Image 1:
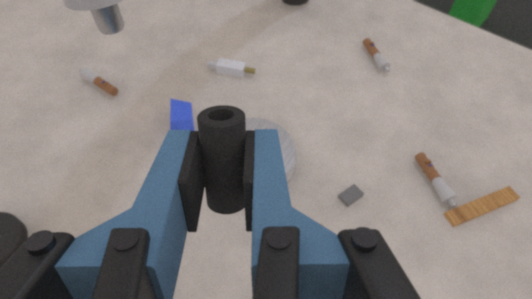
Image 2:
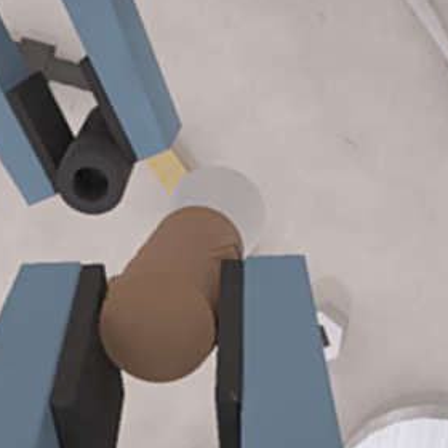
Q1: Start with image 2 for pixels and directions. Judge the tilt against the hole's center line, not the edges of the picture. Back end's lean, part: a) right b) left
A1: b
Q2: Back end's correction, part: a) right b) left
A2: a
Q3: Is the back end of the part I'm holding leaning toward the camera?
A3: Yes.
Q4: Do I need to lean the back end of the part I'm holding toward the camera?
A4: No.
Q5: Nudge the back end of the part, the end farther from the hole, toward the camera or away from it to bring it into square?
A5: Away from it
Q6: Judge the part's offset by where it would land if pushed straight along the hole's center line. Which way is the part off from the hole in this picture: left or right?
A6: right
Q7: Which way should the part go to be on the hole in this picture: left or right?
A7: left
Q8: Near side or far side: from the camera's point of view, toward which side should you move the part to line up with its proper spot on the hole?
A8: Far side
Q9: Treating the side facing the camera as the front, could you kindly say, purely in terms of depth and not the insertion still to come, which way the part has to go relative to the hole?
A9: Toward the back
